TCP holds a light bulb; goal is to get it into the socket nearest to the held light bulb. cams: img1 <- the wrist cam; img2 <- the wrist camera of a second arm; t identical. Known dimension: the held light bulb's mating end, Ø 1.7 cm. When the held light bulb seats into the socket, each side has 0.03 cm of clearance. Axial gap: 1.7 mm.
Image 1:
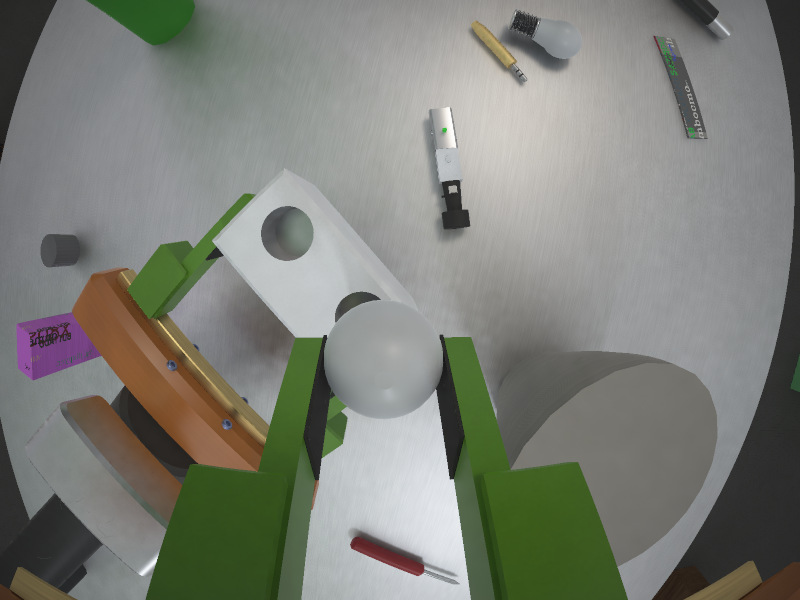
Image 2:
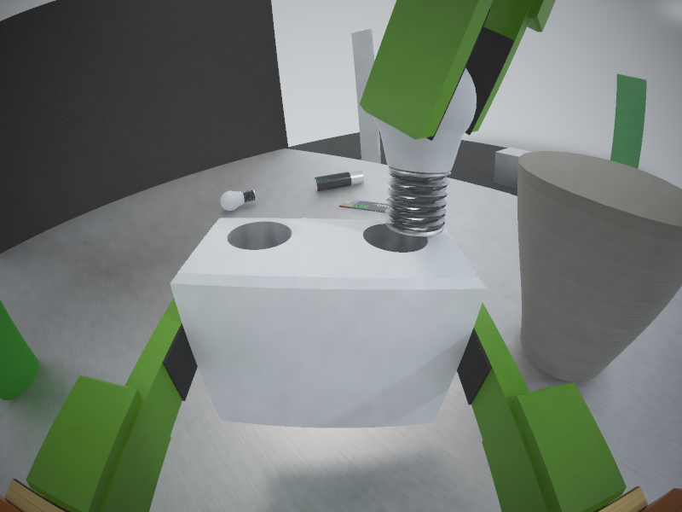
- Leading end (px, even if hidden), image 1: (382, 326)
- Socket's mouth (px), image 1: (361, 318)
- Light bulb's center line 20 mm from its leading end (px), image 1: (382, 342)
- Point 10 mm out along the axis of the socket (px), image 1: (360, 326)
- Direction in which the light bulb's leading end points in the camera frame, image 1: [-0.04, -0.14, 0.99]
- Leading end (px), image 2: (414, 226)
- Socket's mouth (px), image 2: (395, 236)
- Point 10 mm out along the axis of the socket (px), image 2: (399, 201)
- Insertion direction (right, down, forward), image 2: [-0.02, 0.88, 0.48]
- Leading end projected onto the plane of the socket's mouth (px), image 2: (413, 231)
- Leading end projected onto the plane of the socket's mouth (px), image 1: (382, 325)

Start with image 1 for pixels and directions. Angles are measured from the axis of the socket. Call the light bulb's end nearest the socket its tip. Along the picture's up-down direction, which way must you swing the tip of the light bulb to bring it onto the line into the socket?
Upward

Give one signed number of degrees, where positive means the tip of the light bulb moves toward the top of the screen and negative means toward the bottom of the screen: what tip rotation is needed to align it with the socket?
3.0

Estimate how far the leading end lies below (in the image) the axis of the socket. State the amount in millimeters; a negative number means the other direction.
2.2

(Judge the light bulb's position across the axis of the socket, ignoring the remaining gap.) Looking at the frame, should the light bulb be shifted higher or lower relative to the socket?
Higher

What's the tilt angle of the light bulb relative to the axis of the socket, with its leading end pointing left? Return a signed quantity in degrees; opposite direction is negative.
0.4

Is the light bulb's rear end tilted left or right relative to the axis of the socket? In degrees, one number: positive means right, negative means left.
0.4
